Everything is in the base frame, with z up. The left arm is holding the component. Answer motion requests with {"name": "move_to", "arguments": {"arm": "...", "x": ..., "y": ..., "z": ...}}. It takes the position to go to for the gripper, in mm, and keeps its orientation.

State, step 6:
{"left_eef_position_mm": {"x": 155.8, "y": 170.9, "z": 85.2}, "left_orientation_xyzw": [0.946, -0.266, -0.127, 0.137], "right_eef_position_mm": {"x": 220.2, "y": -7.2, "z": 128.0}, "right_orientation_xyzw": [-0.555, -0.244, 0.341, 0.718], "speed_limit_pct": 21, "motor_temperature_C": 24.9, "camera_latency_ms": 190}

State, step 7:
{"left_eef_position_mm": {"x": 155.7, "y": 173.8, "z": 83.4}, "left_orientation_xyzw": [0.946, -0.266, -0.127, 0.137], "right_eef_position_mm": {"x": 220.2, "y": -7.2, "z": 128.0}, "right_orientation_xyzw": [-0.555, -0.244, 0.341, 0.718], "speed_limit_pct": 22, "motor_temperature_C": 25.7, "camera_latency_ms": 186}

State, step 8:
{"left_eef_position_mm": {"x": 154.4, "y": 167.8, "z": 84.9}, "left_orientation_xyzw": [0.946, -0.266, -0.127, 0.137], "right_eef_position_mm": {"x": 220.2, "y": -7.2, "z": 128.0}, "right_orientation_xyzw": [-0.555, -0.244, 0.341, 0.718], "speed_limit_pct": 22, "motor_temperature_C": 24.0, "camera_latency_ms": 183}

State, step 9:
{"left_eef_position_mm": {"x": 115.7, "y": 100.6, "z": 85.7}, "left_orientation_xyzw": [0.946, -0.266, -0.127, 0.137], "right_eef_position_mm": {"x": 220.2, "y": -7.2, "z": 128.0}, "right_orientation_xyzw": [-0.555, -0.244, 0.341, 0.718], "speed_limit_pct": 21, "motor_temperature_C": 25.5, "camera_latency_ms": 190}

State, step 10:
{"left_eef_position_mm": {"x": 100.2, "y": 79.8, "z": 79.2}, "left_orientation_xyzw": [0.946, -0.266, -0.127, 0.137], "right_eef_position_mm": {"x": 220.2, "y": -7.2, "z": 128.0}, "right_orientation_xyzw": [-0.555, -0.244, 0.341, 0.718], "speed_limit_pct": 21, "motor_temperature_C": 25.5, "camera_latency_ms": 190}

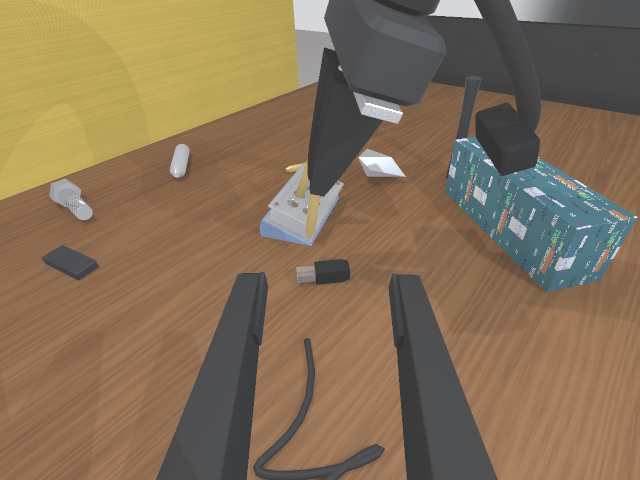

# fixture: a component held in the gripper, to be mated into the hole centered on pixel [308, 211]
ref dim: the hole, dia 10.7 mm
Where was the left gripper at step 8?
{"x": 154.4, "y": 167.8, "z": 84.9}

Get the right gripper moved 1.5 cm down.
{"name": "move_to", "arguments": {"arm": "right", "x": 220.2, "y": -7.2, "z": 113.0}}
